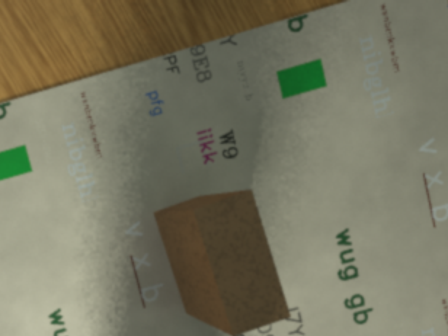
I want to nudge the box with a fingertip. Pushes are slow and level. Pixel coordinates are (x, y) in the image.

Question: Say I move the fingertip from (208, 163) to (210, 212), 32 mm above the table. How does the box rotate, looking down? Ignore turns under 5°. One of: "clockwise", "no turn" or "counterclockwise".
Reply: no turn
